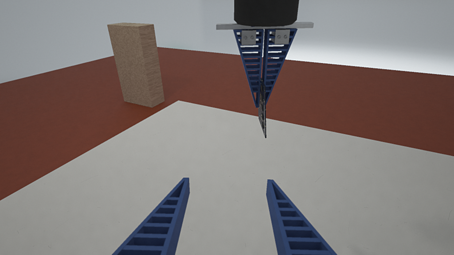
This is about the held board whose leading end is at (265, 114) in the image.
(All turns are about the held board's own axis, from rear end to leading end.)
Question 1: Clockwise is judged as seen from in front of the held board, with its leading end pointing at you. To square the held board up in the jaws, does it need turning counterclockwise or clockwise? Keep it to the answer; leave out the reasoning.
Clockwise
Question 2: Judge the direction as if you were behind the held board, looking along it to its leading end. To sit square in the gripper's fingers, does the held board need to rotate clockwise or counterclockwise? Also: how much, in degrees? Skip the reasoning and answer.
5° counterclockwise
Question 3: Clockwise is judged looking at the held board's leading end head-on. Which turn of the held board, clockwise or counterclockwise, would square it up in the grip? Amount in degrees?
5° clockwise
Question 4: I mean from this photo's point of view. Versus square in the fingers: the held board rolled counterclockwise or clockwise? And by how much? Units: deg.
5° counterclockwise
